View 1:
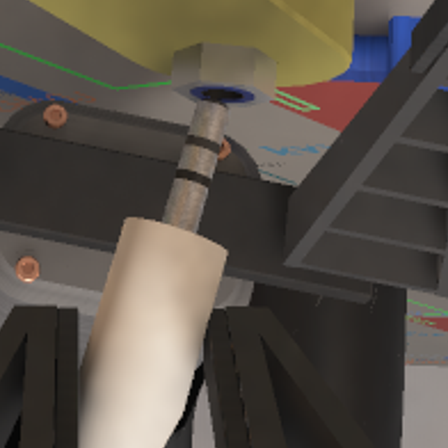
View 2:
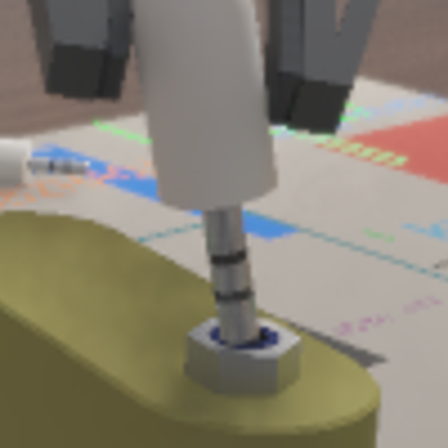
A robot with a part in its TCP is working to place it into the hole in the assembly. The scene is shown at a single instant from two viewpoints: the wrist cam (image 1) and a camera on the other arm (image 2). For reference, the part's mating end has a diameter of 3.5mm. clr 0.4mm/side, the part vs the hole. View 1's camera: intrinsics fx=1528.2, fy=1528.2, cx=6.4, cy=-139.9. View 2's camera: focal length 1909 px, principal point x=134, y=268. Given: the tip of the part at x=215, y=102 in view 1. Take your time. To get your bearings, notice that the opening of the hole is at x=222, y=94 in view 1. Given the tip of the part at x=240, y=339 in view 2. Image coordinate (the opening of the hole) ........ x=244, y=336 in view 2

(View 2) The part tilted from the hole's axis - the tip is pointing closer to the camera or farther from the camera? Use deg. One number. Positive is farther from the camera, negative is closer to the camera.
2

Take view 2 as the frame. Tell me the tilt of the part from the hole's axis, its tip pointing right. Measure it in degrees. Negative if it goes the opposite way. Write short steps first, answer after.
Tip at x=240, y=339
30 mm back along its center line: x=190, y=7
If it were straight, that would be at x=266, y=2
The difference has a component of 74.3 px left
At about 12.06 px/mm, that's 74.3 / 12.06 = 6.2 mm
Its rear end leans asin(6.2 / 30) = 12° that way, so its tip points right
Answer: 12

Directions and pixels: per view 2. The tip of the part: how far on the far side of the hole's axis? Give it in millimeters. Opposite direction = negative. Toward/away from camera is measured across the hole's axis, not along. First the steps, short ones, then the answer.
View 2: tip at x=240, y=339, hole at x=244, y=336
View 1: tip at x=215, y=102, hole at x=222, y=94
Let g be the gap along the axis, d the offset away from view 2's camera, and s the offset to the right in view 2
s ≈ -0.3 mm
In view 2 it looks -0.3 mm out along the axis: 0.93 g + 0.35 d = -0.3
In view 1 it looks 0.9 mm out along the axis: 0.97 g - 0.24 d + 0.04 s = 0.9
Solving: g = 0.4 mm, d = -2.0 mm
Answer: -2.0
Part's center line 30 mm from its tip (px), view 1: x=128, y=400
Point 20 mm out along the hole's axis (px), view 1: x=208, y=299
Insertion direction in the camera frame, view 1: [0.12, -0.92, 0.37]
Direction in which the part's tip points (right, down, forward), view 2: [0.16, 0.93, 0.33]
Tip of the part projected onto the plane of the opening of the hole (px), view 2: x=240, y=344
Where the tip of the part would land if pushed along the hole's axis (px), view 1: x=215, y=98
